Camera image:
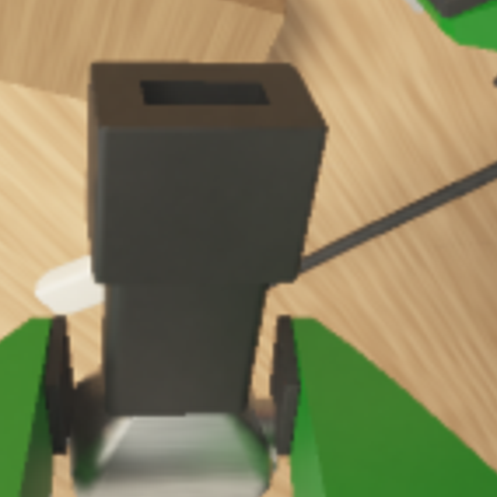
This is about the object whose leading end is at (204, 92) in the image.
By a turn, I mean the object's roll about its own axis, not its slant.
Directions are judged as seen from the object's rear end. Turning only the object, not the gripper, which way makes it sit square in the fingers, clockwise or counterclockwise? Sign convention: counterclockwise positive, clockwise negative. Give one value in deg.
7
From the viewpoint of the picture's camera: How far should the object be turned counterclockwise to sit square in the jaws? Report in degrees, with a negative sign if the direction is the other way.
-7
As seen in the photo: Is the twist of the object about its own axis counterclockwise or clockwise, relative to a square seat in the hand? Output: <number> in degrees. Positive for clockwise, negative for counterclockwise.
-7
